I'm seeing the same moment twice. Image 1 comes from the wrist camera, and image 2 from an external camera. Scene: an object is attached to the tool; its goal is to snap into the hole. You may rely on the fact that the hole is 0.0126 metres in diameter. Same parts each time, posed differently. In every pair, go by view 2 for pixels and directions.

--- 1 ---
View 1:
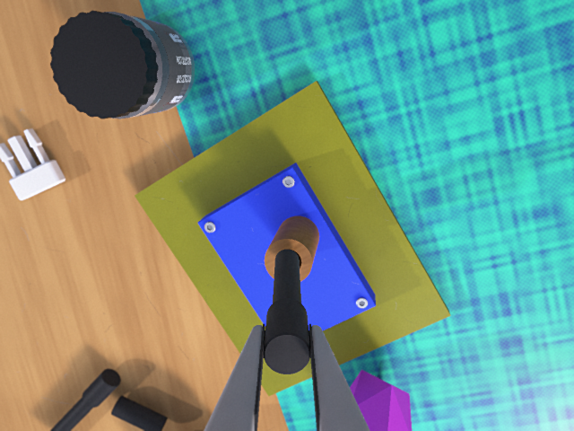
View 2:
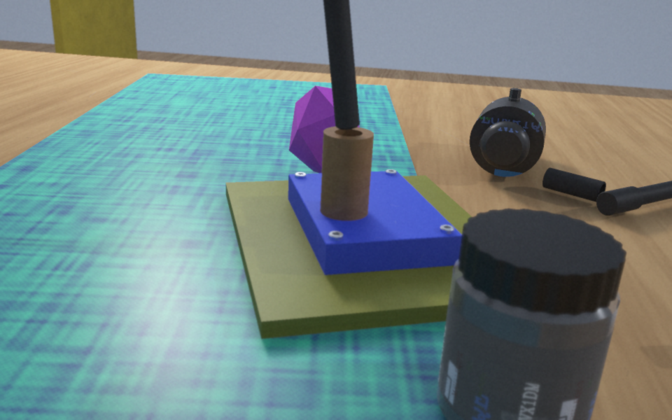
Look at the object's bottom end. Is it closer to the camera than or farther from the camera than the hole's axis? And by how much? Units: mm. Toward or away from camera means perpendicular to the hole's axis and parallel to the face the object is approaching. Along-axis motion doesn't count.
Closer, 2.3 mm
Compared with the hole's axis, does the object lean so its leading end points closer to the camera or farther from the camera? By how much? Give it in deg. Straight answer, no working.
Closer, 2°
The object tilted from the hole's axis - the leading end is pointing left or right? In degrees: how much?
Right, 8°
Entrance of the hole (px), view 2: (348, 132)
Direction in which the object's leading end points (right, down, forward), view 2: [0.10, 0.94, 0.34]

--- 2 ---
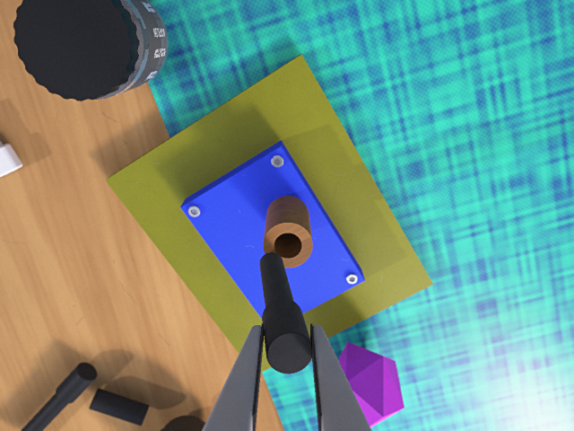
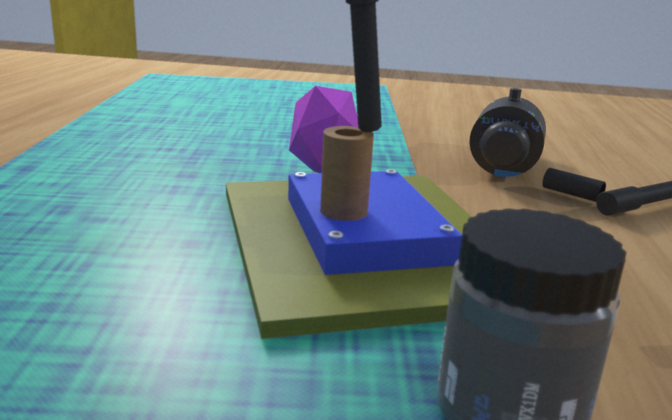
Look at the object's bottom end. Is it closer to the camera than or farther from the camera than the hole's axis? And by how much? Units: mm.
Farther, 6.0 mm
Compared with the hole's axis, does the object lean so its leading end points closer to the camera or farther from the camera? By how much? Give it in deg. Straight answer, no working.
Farther, 5°
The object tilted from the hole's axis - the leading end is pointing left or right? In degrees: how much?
Right, 7°
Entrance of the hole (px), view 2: (348, 132)
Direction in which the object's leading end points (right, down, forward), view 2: [0.08, 0.89, 0.44]

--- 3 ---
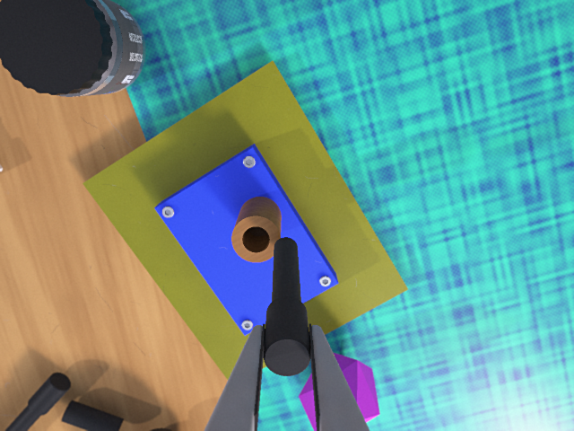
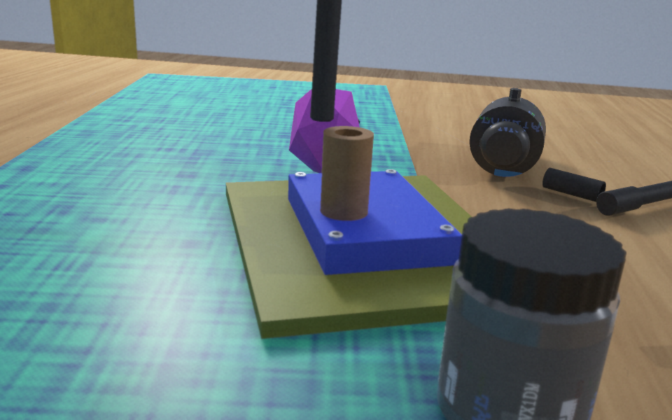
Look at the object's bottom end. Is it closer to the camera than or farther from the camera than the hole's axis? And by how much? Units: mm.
Farther, 6.3 mm
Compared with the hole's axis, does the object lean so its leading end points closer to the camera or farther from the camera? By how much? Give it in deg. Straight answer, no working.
Closer, 5°
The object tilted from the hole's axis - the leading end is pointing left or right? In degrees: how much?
Left, 1°
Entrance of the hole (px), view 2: (348, 132)
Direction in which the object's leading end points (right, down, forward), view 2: [-0.07, 0.95, 0.29]

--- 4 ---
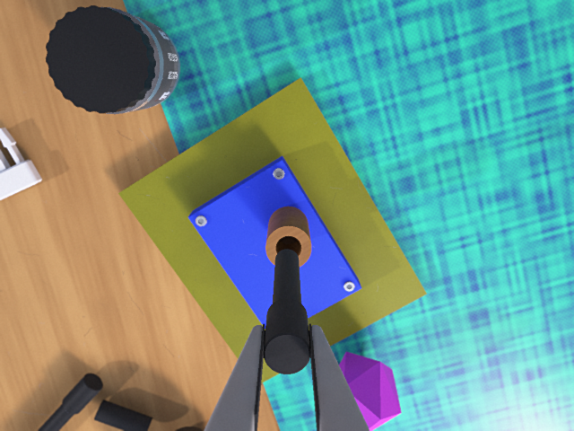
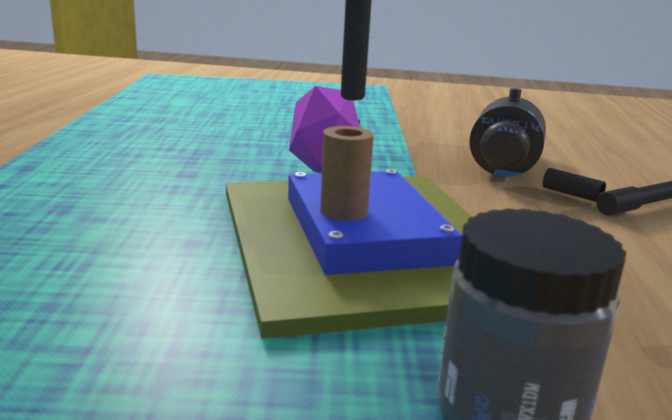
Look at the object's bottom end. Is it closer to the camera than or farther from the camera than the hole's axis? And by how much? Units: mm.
Closer, 0.2 mm
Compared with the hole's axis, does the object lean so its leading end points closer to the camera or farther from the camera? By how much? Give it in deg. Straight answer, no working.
0°
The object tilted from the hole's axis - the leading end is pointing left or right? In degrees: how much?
0°
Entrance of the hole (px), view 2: (348, 132)
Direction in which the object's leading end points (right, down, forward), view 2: [-0.05, 0.93, 0.37]

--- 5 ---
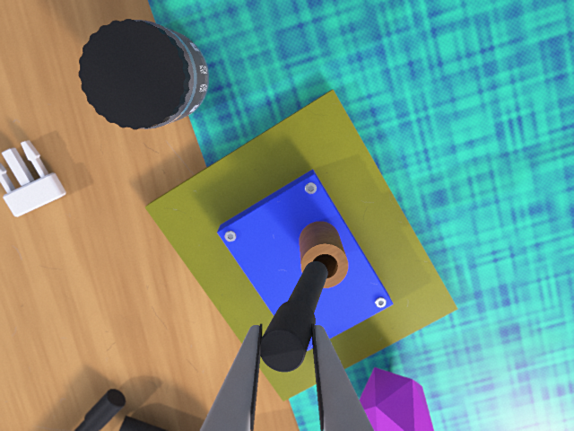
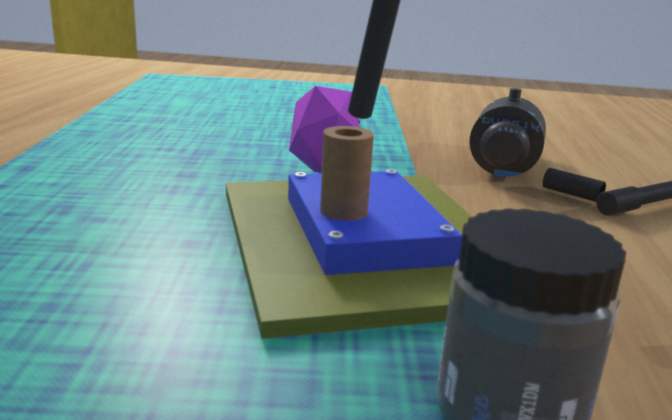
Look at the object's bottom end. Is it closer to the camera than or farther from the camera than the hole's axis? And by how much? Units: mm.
Closer, 1.9 mm
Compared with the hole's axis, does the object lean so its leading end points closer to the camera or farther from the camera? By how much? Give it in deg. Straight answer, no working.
Farther, 7°
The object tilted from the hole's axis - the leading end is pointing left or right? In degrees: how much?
Left, 9°
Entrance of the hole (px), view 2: (348, 132)
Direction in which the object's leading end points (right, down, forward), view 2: [-0.20, 0.85, 0.49]

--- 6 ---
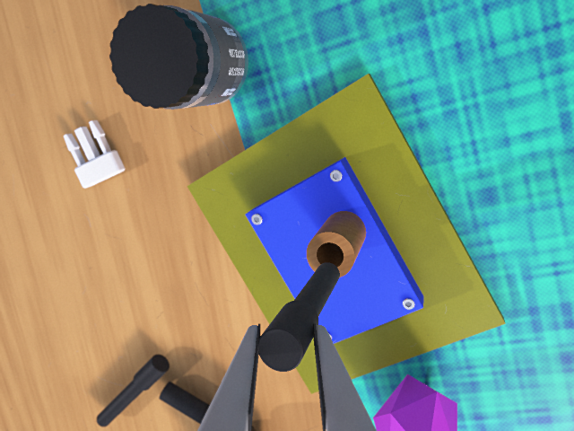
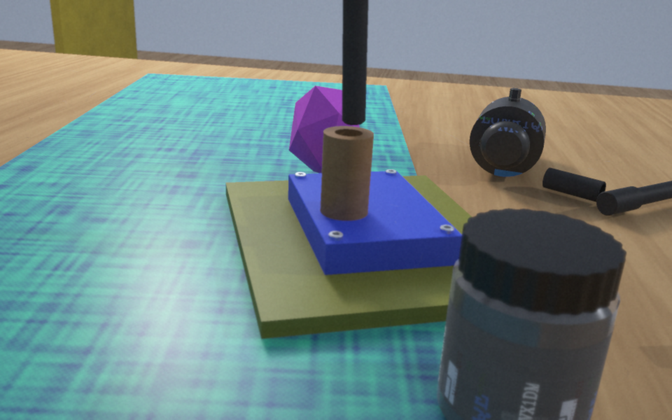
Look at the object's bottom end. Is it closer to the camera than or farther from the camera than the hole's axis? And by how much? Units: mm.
Farther, 7.2 mm
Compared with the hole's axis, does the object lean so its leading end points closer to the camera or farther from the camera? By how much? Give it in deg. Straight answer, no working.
Farther, 4°
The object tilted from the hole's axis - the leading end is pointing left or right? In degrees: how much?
Right, 3°
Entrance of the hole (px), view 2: (348, 132)
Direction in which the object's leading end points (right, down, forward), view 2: [0.00, 0.90, 0.44]
